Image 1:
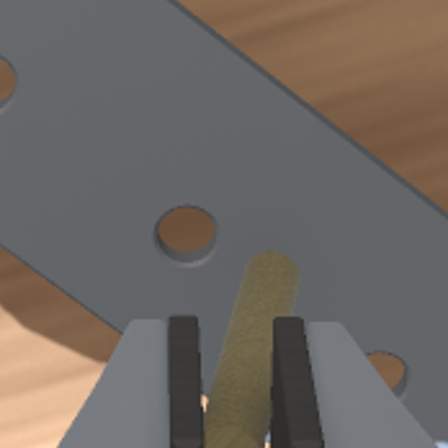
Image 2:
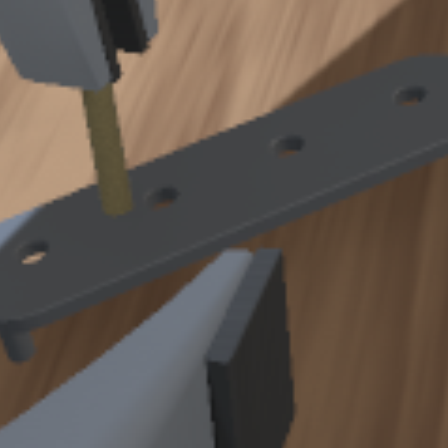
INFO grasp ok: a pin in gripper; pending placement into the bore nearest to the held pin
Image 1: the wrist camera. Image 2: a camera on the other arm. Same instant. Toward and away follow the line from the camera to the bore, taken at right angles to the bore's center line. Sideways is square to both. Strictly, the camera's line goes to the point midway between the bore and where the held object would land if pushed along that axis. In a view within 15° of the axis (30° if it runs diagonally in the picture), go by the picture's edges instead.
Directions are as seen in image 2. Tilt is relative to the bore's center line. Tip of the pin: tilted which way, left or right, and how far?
6.2° to the left

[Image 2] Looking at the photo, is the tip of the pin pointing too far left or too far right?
It's pointing too far left.

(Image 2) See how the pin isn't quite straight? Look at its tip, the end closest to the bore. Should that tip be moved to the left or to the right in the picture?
Right

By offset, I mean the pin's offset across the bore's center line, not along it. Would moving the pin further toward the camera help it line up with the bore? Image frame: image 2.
No

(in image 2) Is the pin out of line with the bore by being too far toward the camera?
Yes

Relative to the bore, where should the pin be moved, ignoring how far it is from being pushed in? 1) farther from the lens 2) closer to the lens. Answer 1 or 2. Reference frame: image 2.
1

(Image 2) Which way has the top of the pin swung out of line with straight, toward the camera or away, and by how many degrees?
Away from the camera, 5.9°

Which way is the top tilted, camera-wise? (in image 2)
Away from the camera.

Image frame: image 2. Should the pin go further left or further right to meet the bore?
right

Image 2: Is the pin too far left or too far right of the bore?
left
